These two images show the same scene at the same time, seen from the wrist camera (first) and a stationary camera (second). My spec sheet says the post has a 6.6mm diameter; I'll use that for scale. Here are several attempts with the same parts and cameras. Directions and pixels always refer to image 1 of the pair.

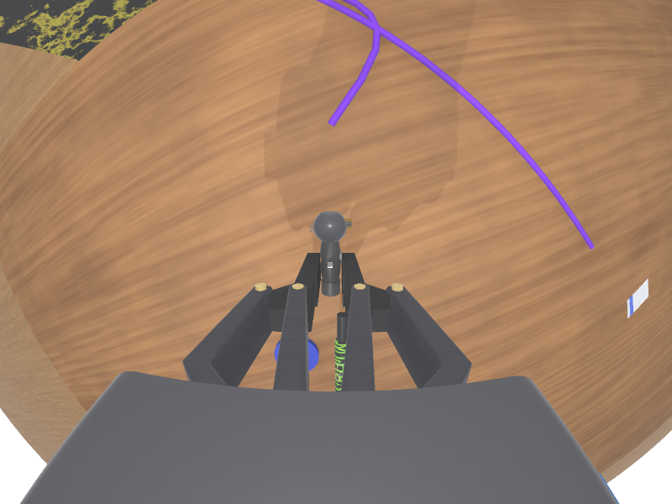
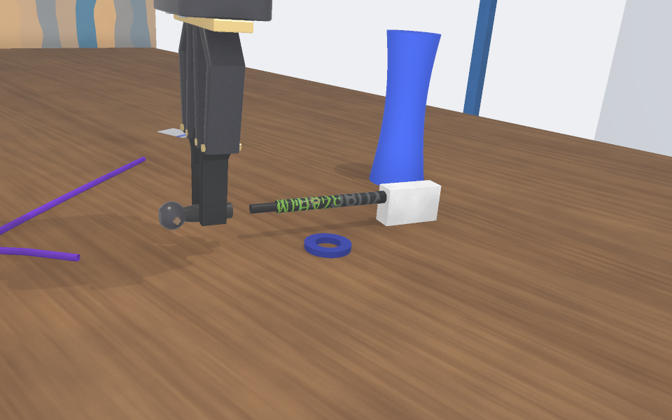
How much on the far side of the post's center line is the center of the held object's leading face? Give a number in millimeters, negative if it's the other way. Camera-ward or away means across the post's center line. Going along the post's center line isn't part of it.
-3.2
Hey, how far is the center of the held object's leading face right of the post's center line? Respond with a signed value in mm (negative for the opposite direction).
-6.8
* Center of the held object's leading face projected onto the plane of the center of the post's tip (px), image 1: [331, 317]
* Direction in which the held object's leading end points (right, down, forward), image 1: [0.01, 0.96, 0.30]

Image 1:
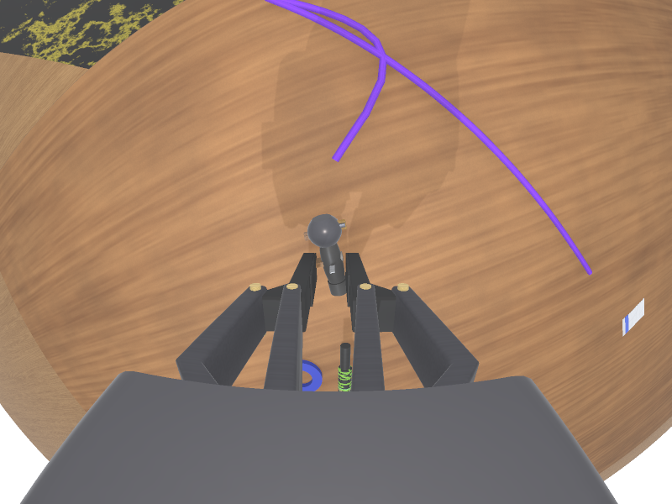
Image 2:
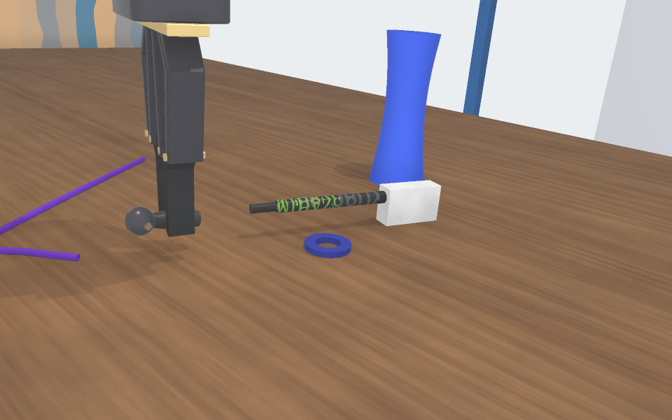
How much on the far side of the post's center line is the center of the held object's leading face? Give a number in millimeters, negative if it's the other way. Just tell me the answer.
1.6
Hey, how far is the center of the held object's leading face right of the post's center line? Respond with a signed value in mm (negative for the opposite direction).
-3.8
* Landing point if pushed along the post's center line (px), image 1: [339, 343]
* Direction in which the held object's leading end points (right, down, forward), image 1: [0.21, 0.88, 0.43]

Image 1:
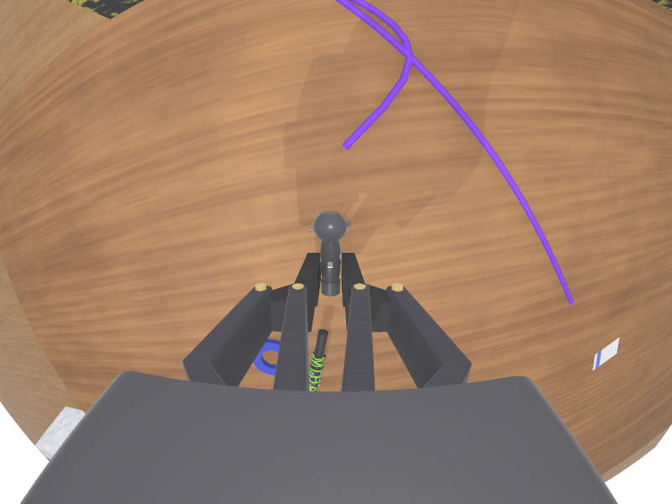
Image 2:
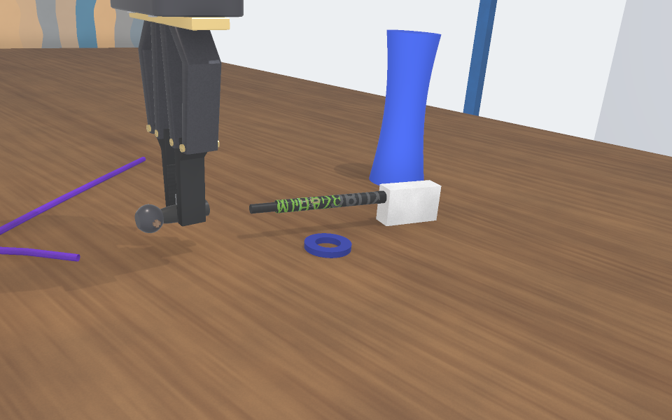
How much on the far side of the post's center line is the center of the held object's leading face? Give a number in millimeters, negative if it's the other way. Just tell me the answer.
-4.0
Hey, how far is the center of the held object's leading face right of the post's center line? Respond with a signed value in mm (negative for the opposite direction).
-0.1
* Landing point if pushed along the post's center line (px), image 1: [322, 335]
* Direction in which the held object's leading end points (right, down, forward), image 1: [0.00, 0.96, 0.30]

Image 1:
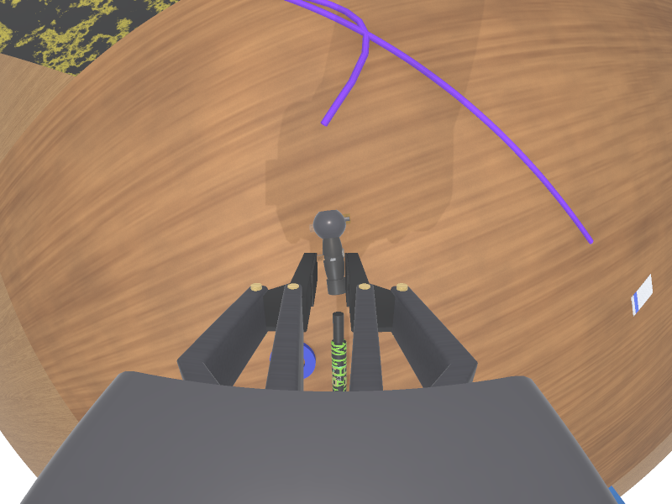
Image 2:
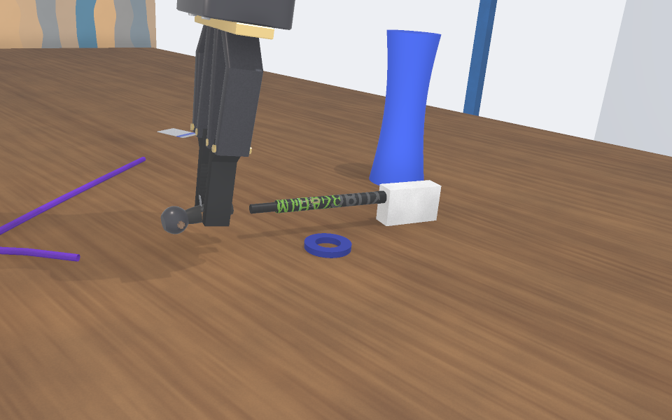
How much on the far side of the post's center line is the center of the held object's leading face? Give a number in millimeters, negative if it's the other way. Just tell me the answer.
-3.1
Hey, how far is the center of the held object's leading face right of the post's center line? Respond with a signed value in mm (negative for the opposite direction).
-0.1
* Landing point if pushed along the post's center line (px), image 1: [338, 315]
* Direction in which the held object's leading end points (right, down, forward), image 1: [0.12, 0.99, 0.10]
